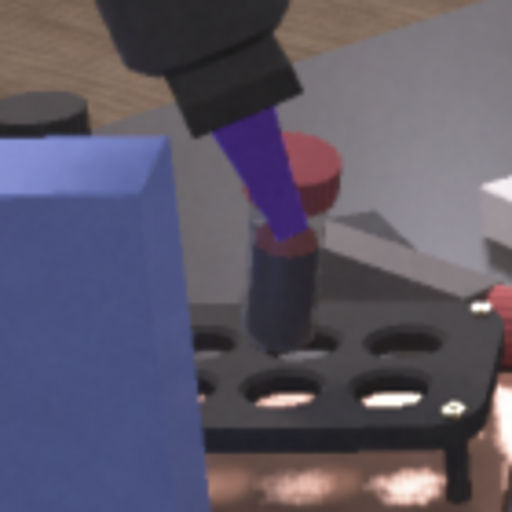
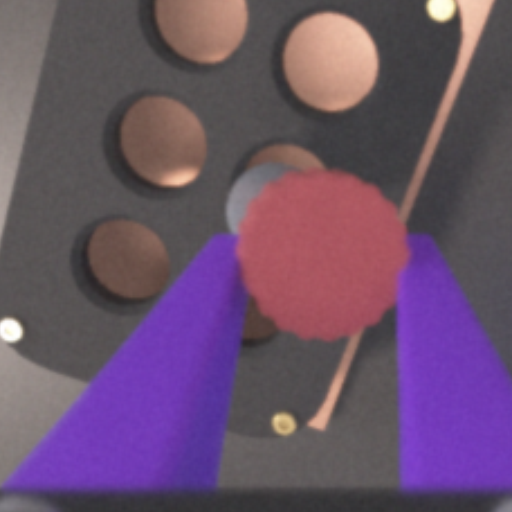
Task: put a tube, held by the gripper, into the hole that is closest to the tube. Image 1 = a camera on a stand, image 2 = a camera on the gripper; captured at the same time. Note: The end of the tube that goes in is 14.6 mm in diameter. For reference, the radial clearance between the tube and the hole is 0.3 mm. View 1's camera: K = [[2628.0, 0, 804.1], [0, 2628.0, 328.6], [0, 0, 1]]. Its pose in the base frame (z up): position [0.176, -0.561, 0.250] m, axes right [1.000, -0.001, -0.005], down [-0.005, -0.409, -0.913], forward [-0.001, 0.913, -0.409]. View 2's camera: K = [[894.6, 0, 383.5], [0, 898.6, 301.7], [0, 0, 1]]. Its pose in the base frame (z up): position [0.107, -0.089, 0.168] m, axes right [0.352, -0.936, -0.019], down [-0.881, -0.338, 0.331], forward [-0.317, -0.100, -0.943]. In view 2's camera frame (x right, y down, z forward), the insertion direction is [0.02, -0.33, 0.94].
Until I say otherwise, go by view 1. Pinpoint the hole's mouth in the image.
[283, 386]
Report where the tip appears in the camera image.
[277, 333]
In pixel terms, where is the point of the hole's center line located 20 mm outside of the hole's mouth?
[274, 294]
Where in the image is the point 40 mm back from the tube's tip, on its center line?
[292, 168]
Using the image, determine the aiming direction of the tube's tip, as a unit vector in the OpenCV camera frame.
[-0.19, 0.79, 0.59]
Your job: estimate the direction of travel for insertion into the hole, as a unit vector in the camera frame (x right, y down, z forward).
[0.01, 0.91, 0.41]
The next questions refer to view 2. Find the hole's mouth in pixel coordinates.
[284, 193]
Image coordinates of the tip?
[274, 210]
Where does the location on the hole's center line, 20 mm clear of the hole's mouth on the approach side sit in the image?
[267, 223]
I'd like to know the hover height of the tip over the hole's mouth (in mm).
11.6 mm
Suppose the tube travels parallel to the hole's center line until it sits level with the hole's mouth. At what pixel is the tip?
[284, 193]
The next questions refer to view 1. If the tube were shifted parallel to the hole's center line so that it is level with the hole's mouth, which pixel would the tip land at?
[282, 386]
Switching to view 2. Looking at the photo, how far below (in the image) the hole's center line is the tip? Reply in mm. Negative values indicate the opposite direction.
0.1
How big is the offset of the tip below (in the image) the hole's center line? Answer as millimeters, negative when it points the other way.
0.1
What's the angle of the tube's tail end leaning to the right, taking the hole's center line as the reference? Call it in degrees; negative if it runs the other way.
16
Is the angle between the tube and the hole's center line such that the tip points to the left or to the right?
left
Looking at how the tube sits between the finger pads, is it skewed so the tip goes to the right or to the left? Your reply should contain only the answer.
left
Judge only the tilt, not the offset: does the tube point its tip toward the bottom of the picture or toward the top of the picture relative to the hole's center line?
down
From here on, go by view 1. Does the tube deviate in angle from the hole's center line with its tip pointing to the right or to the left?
left
